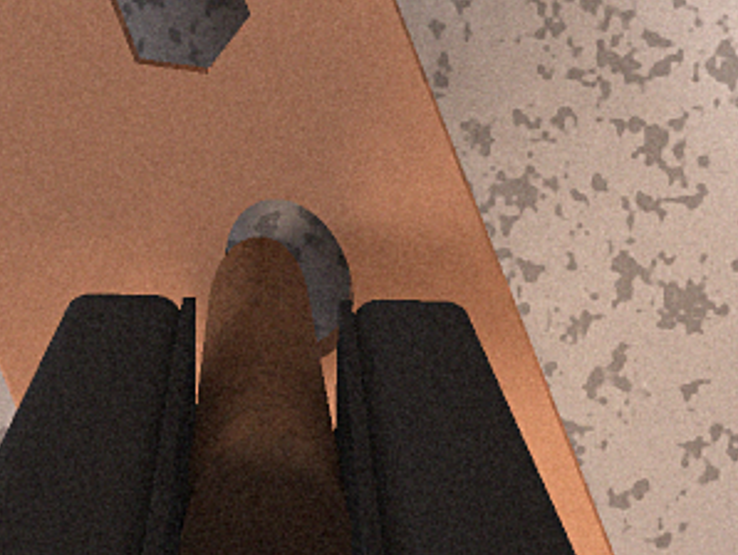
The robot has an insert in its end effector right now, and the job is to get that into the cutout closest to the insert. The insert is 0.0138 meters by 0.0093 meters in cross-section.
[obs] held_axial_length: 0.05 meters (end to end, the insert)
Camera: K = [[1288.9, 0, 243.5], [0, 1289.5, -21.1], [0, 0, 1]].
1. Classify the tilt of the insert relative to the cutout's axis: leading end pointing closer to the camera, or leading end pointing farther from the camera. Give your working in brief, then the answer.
Leading end at [258, 311]
30 mm back along its center line: [262, 428]
If it were straight, that would be at [262, 440]
The difference has a component of 11.9 px closer to the camera
At about 14.54 px/mm, that's 11.9 / 14.54 = 0.8 mm
Its rear end leans asin(0.8 / 30) = 2° that way, so its leading end points farther from the camera
Answer: farther
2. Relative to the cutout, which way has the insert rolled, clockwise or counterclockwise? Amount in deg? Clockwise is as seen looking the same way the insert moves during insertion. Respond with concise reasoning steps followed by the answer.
Across its leading end, its midline runs from [208, 310] to [309, 312]
Matched to the cutout, that would run from [211, 330] to [305, 293]
So it's rolled about 23° clockwise
Answer: 23° clockwise
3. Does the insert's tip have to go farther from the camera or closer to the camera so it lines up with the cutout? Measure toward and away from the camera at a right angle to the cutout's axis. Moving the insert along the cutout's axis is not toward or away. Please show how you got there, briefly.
Leading end at [258, 311], cutout at [289, 280]
Gap along the axis ≈ 1.7 mm
Pushed straight in, it lands at [258, 306]
Its miss has a component of 23.5 px farther from the camera
Scale that way ≈ 10.72 px/mm
Offset = 23.5 / 10.72 = 2.2 mm
Answer: closer
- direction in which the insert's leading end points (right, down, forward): [0.00, -0.01, 1.00]
